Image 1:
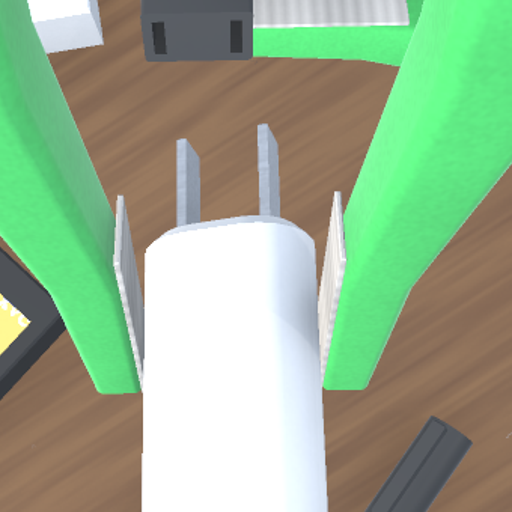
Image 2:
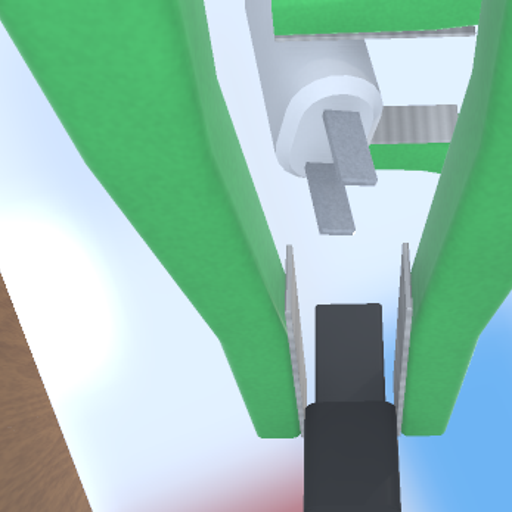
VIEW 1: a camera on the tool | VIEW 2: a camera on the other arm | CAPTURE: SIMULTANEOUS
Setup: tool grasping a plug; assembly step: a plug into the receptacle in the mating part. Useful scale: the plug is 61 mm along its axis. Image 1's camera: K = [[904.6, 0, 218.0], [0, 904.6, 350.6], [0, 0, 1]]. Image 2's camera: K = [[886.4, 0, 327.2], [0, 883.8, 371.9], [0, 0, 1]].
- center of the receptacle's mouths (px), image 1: x=197, y=37
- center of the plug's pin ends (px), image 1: x=227, y=140
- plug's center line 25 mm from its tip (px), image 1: x=230, y=293
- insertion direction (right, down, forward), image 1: [-0.01, -0.89, 0.46]
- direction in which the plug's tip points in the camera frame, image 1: [-0.01, -0.95, 0.30]
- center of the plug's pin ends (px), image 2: x=348, y=209
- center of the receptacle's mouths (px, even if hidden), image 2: x=349, y=334
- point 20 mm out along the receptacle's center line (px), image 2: x=347, y=236
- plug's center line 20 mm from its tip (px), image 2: x=326, y=124
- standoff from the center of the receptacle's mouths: 22 mm
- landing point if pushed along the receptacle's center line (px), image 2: x=350, y=319
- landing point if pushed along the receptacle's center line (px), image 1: x=225, y=35
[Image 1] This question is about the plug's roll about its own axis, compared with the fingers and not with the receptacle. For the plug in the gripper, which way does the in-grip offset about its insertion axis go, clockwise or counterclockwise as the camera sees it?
counterclockwise
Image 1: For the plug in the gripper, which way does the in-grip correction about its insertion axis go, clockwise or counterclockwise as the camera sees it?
clockwise
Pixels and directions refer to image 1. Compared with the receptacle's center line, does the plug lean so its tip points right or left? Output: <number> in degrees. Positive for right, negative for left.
0
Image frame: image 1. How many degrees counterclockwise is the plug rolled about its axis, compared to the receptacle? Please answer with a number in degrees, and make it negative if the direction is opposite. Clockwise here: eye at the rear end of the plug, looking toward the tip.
17
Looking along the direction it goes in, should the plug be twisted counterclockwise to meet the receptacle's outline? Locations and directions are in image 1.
No.
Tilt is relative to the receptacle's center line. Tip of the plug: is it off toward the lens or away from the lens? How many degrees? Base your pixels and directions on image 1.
Toward the lens, 10°
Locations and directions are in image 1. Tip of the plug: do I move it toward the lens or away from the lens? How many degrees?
Away from the lens, 10°
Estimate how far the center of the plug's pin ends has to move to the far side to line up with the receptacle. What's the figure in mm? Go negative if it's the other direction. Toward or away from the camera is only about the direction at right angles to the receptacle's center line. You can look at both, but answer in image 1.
0
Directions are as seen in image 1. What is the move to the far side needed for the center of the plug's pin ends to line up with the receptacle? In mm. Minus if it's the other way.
0
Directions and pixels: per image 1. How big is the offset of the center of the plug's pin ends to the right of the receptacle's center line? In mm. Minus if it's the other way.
5
